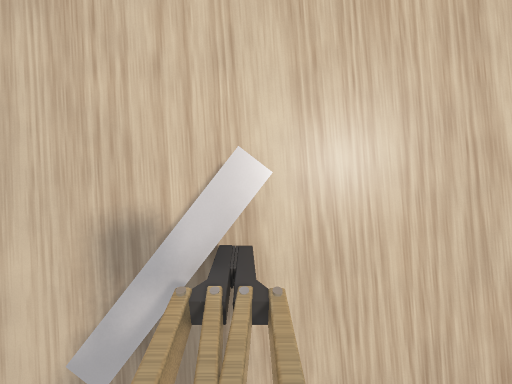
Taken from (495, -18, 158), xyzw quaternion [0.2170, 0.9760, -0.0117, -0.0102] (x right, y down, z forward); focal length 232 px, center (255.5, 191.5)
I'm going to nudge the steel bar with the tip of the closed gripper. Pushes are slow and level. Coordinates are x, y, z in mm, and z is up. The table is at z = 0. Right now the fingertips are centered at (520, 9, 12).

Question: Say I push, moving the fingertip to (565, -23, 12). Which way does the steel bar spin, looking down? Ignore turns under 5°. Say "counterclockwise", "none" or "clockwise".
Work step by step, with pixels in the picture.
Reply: The push goes from (236, 255) to (147, 239).
In the picture, it goes mostly left.
The center of mass is at (180, 260).
The push's line passes above the center of mass.
Pushing left, above the center of mass, turns it counterclockwise.
Answer: counterclockwise

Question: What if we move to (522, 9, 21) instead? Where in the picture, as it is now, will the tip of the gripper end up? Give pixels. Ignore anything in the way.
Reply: (230, 261)

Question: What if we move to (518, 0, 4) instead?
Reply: (233, 239)

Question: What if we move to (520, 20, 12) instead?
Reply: (243, 270)
